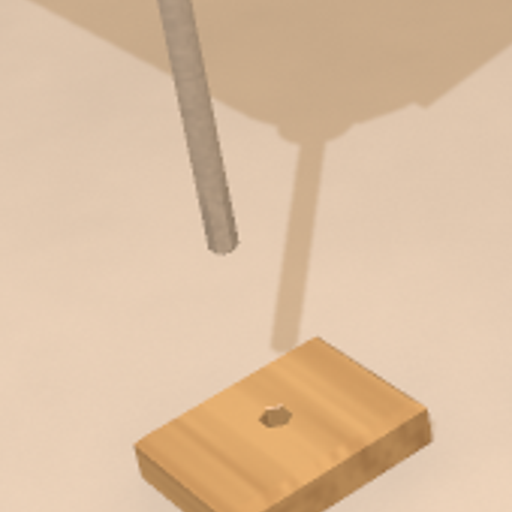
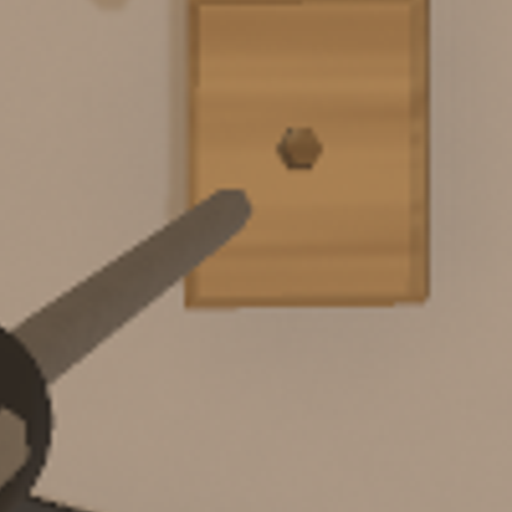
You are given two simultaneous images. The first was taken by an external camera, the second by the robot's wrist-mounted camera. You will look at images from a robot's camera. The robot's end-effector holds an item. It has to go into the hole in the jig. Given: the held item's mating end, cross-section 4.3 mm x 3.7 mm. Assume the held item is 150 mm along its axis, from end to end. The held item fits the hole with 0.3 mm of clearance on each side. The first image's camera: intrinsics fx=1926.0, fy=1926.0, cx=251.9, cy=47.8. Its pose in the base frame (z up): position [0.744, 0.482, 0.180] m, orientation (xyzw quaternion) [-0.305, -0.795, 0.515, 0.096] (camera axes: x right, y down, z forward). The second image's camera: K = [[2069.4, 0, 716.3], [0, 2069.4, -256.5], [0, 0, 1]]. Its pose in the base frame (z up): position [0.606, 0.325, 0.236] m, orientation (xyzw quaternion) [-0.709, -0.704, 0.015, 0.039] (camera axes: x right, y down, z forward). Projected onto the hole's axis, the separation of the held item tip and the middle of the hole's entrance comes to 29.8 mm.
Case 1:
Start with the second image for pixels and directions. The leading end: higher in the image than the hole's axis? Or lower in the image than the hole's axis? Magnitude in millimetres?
2.1 mm lower
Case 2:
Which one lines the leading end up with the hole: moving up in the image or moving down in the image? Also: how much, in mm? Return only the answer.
2.1 mm up
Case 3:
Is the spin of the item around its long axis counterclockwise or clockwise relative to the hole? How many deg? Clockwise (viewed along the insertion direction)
Hard to tell from this view: somewhere between 10° clockwise and 21° counterclockwise. A closer look or another angle would help.
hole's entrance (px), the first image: (275, 416)
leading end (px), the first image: (224, 247)
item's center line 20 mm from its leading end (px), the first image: (198, 122)
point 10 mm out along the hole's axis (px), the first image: (264, 360)
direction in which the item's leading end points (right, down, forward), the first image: [0.16, 0.88, 0.45]
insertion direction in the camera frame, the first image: [0.16, 0.88, 0.45]
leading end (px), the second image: (231, 209)
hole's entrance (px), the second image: (298, 148)
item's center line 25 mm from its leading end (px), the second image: (170, 254)
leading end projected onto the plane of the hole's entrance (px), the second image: (286, 168)
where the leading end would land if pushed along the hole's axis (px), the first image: (258, 419)
